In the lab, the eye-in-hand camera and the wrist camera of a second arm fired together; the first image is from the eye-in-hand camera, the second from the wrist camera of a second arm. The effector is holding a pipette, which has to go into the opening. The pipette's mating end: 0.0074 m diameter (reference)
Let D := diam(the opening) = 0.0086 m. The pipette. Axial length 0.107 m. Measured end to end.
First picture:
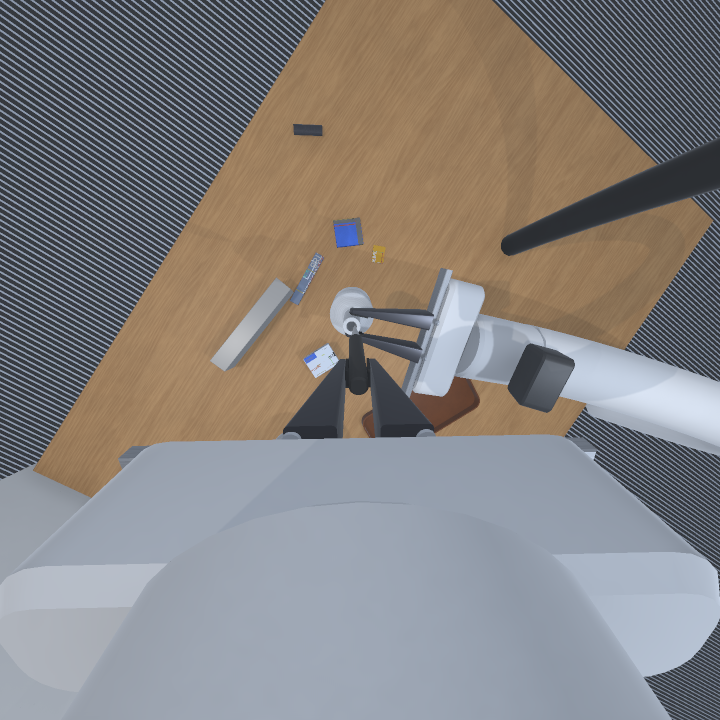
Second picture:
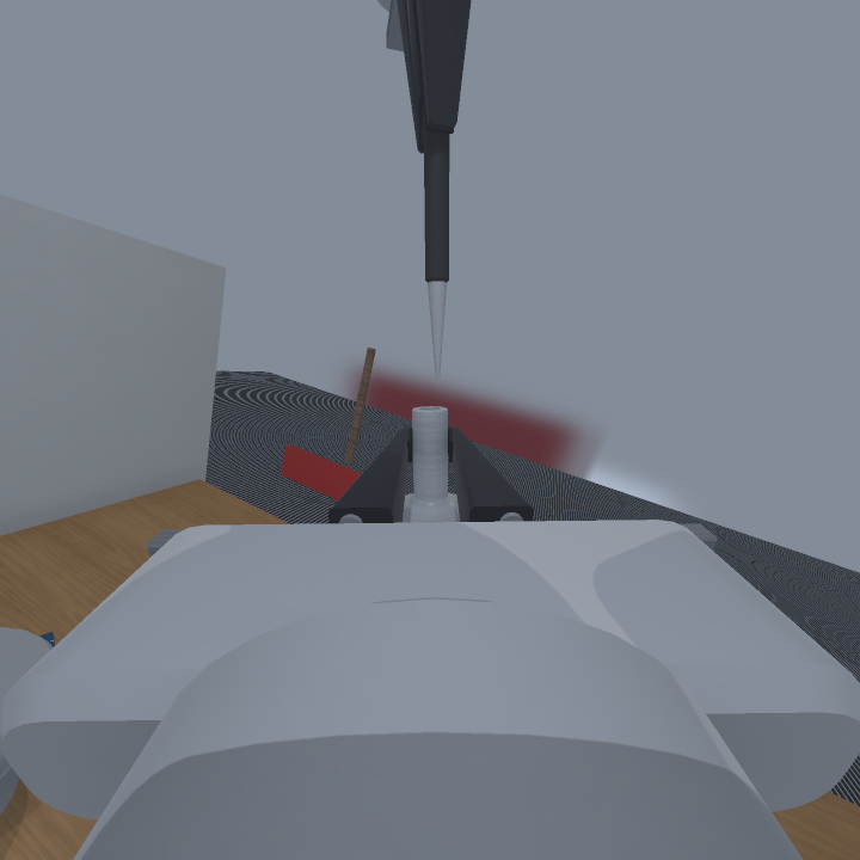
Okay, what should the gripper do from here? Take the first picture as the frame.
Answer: Shift the pipette 2.6 mm left and 2.7 mm down in the image. Then slide it straight in.
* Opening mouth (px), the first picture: (351, 326)
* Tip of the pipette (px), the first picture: (354, 326)
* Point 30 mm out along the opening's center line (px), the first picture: (351, 336)
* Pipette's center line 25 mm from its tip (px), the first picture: (355, 335)
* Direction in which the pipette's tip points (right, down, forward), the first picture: [-0.03, -0.35, 0.93]
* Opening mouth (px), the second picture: (429, 408)
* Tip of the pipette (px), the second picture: (437, 381)
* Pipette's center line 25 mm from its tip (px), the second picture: (437, 315)
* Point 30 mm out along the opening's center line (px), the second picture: (428, 333)
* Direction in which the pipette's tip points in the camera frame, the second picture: [0.01, 0.98, 0.22]
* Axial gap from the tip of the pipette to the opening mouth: 11.3 mm
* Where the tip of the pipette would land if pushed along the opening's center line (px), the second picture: (437, 409)
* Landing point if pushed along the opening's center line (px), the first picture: (354, 323)
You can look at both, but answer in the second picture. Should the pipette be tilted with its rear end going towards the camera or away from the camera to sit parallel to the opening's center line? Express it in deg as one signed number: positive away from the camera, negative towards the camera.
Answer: 1
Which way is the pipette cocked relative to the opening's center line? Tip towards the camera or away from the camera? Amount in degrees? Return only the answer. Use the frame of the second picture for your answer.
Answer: 1° away
